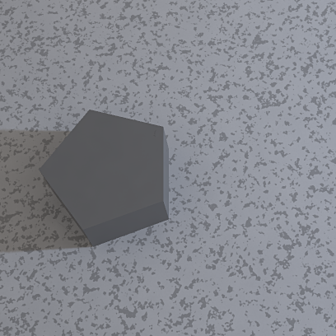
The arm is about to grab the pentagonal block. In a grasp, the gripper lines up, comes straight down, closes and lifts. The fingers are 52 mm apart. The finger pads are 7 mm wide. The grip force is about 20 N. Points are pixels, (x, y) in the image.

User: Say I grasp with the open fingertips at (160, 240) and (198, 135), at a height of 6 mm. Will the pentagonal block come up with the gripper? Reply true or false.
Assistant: false
